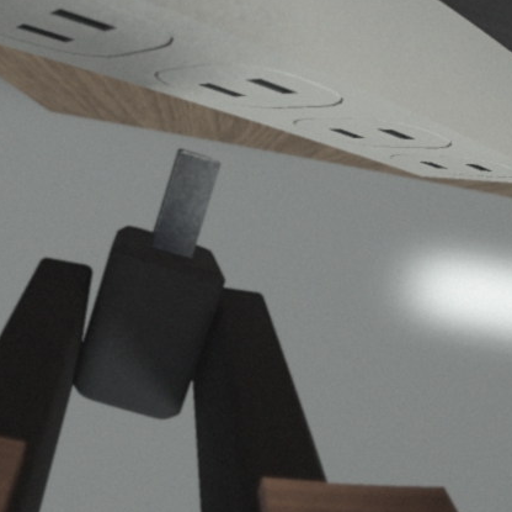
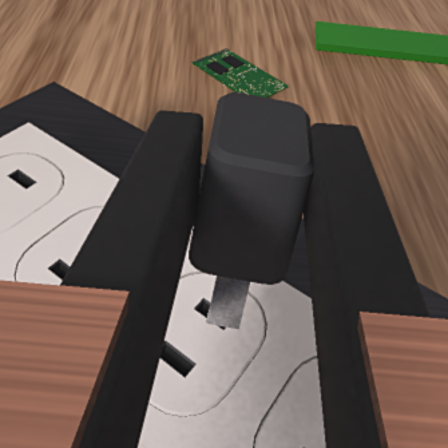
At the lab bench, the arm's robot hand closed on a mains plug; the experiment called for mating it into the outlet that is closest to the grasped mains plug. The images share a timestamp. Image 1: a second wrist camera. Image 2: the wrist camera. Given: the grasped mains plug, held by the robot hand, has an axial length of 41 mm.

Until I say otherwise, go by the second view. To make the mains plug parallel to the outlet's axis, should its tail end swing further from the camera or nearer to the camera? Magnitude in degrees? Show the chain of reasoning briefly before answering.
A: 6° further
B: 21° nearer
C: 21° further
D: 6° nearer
Tip at [225, 298]
30 mm back along its center line: [253, 174]
If it were straight, that would be at [235, 184]
The difference has a component of 12.4 px further from the camera
At about 3.83 px/mm, that's 12.4 / 3.83 = 3.2 mm
Its tail end leans asin(3.2 / 30) = 6° that way, so its tip points nearer to the camera
Answer: D
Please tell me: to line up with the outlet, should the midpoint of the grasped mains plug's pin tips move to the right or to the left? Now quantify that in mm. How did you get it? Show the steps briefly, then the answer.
Tip at [225, 298], outlet at [194, 335]
Gap along the axis ≈ 12.1 mm
Pushed straight in, it lands at [222, 337]
Its miss has a component of 27.2 px to the right
Scale that way ≈ 4.73 px/mm
Offset = 27.2 / 4.73 = 5.8 mm
Answer: 5.8 mm left
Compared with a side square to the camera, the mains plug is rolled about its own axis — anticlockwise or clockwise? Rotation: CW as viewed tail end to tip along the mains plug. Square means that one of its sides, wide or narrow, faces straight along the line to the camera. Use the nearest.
Anticlockwise
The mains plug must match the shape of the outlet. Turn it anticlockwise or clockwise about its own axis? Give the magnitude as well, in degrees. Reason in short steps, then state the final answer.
Across its tip, its midline runs from [210, 295] to [240, 301]
Matched to the outlet, that would run from [213, 289] to [238, 307]
So it's rolled about 31° anticlockwise
Answer: 31° clockwise
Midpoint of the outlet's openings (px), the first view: [246, 88]
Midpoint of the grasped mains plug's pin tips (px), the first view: [198, 154]
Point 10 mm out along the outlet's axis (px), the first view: [235, 148]
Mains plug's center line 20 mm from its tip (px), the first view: [162, 271]
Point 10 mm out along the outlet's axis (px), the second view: [196, 303]
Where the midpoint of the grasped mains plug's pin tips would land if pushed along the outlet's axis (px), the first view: [211, 81]
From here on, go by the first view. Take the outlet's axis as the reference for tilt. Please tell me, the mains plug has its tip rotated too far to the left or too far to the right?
Too far to the right.
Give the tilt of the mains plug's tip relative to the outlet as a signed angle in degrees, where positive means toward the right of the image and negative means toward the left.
+7°
